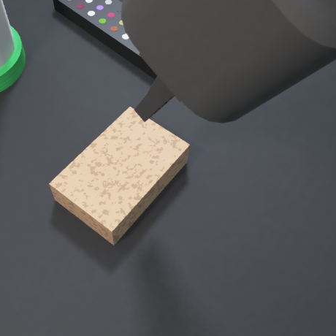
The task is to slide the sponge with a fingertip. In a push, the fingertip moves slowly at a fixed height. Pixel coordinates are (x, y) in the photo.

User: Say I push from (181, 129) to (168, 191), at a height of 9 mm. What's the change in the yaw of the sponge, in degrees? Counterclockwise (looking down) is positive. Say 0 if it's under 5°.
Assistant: -39
